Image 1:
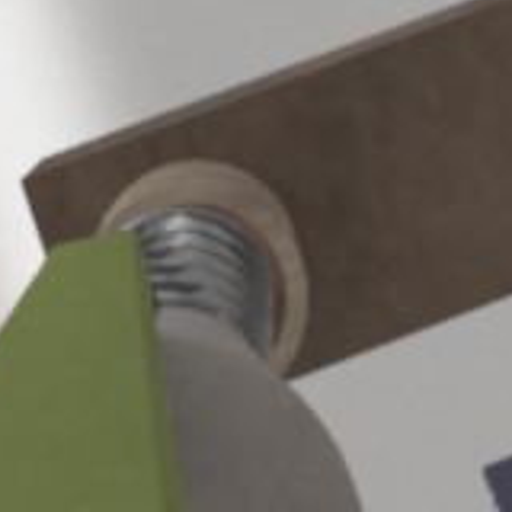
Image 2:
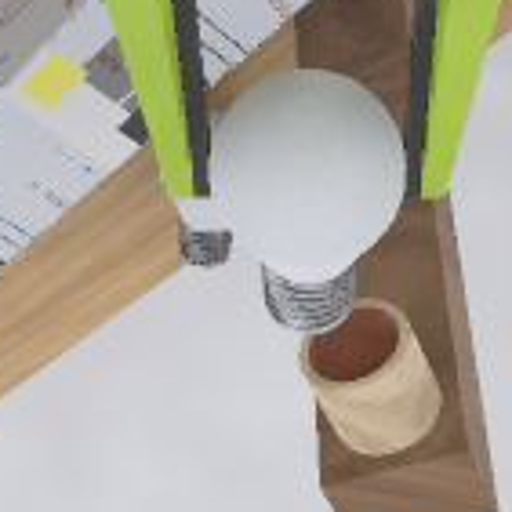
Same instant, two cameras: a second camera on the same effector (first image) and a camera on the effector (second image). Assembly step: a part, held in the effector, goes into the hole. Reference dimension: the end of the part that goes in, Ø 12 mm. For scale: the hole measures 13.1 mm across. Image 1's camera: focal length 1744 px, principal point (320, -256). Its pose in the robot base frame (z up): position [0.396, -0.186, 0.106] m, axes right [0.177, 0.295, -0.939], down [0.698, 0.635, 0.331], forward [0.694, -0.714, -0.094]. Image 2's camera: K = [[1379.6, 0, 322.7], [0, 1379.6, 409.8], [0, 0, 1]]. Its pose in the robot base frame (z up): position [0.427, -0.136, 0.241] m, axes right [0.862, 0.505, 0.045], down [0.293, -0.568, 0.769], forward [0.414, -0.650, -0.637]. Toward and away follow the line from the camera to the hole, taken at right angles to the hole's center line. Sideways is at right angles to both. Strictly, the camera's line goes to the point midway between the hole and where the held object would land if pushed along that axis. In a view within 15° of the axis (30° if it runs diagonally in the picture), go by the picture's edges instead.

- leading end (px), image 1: (182, 287)
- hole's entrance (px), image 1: (192, 300)
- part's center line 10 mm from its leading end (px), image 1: (169, 380)
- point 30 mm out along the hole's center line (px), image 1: (181, 406)
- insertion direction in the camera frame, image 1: [-0.05, 0.13, 0.99]
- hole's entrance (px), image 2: (353, 343)
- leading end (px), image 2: (309, 298)
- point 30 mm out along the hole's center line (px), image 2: (271, 186)
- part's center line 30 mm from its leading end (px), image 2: (306, 146)
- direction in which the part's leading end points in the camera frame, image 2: [0.00, 0.50, 0.87]
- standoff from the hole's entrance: 10.0 mm
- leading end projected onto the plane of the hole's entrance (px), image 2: (334, 346)
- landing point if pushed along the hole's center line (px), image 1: (186, 261)
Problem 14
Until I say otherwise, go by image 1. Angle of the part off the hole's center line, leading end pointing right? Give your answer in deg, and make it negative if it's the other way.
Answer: 3
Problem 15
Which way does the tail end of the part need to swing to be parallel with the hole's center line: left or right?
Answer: right
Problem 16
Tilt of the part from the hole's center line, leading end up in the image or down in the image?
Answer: up
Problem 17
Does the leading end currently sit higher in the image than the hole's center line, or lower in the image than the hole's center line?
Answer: higher
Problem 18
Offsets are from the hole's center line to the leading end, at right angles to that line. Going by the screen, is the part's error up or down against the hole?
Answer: The error is up on the screen.
